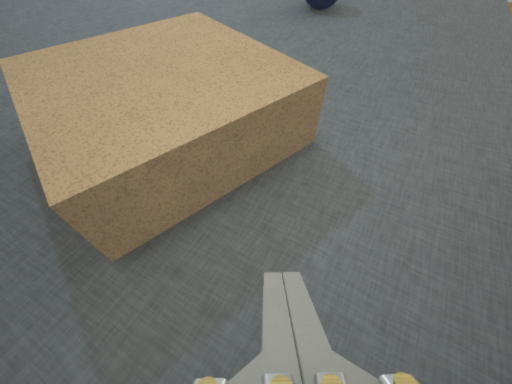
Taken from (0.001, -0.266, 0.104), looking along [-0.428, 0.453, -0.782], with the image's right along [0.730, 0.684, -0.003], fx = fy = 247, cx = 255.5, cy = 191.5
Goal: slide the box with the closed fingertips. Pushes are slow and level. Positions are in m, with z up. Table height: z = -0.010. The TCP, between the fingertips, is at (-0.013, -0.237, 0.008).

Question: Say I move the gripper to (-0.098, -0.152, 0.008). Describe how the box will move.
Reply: It slides, and turns counterclockwise by about 25° (seen from above).
